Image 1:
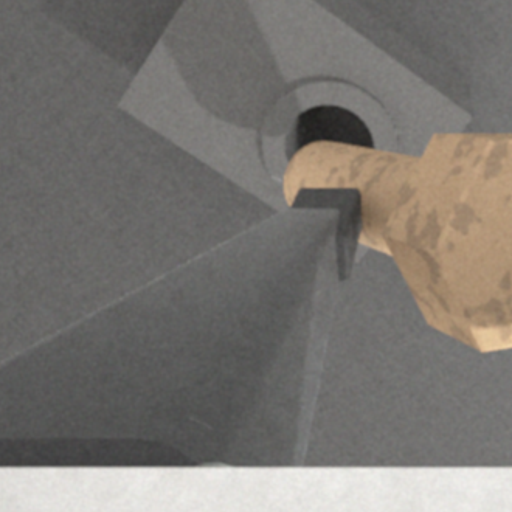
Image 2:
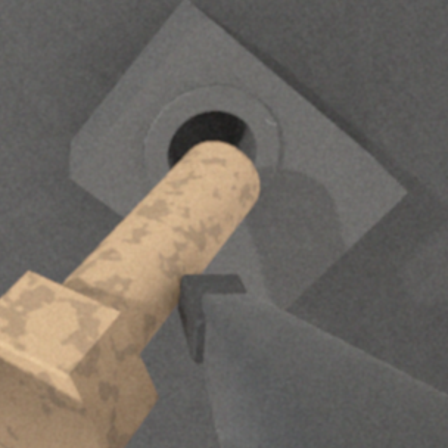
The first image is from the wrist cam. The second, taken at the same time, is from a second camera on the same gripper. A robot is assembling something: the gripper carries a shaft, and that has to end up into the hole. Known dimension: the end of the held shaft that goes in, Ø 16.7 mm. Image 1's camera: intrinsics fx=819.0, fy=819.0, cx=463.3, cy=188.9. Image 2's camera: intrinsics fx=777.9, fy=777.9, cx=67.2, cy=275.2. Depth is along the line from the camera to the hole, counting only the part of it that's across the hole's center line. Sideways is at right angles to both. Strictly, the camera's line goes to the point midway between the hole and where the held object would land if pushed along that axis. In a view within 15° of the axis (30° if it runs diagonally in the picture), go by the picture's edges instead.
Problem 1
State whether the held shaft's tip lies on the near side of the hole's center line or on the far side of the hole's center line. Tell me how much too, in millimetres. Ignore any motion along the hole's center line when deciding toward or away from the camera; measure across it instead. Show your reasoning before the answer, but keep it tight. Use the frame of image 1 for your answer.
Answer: Image 1: tip at [321, 182], hole at [329, 148]
Image 2: tip at [222, 177], hole at [211, 154]
Let g be the gap along the axis, d the offset away from image 1's camera, and s the offset to the right in image 1
s ≈ 1.2 mm
In image 1 it looks 7.0 mm out along the axis: 0.34 g + 0.94 d - 0.01 s = 7.0
In image 2 it looks 5.0 mm out along the axis: 0.35 g - 0.58 d - 0.73 s = 5.0
Solving: g = 18.2 mm, d = 0.9 mm
So: Far side, 0.9 mm
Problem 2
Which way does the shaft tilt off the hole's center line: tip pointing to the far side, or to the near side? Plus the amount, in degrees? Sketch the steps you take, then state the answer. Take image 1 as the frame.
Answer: Tip at [321, 182]
50 mm back along its center line: [448, 218]
If it were straight, that would be at [272, 302]
The difference has a component of 118.5 px to the near side
At about 6.11 px/mm, that's 118.5 / 6.11 = 19.4 mm
Its tail end leans asin(19.4 / 50) = 23° that way, so its tip points to the far side
So: Far side, 23°
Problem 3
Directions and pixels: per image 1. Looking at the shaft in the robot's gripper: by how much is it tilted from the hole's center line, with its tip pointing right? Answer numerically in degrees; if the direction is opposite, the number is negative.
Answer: -23
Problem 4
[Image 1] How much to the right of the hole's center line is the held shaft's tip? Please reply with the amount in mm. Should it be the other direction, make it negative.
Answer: 1.2
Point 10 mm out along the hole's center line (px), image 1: [323, 162]
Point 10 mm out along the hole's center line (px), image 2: [218, 169]
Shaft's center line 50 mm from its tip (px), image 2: [96, 323]
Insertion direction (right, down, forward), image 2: [0.02, -0.46, 0.89]
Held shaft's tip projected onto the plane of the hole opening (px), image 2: [209, 148]
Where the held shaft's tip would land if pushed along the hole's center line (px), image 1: [332, 153]
